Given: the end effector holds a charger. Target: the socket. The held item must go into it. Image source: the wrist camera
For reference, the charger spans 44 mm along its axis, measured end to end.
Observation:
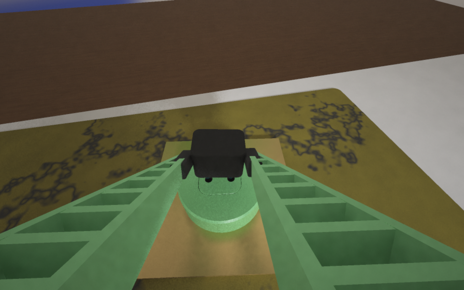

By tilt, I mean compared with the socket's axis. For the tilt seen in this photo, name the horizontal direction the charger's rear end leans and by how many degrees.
Right, 3°

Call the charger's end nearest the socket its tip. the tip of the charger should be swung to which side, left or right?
right

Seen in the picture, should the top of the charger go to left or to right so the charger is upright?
left
